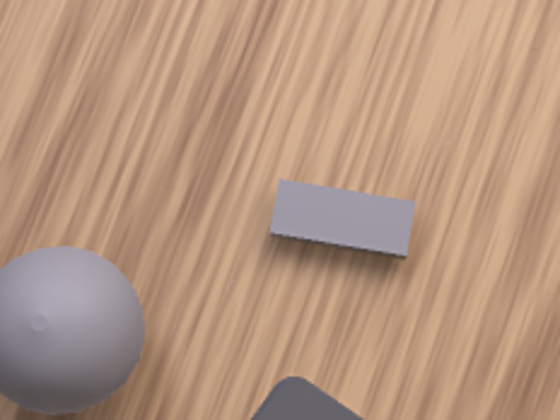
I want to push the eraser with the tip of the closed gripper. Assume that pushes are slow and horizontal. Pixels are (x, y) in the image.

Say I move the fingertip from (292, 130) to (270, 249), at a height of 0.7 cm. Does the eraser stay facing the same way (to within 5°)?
No
